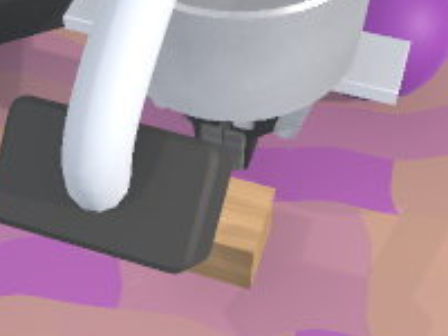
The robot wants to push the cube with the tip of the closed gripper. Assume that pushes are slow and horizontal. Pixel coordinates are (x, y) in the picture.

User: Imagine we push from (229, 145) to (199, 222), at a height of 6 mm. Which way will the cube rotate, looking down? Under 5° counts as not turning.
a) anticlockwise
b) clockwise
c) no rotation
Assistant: a
